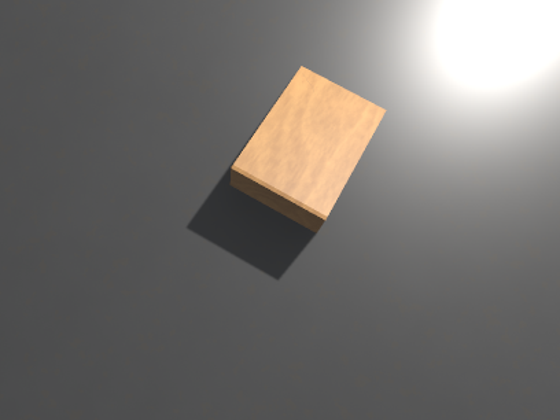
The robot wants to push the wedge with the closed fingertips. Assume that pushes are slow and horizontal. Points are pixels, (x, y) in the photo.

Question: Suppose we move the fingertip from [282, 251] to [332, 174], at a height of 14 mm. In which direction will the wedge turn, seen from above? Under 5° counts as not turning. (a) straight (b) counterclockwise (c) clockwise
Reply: b
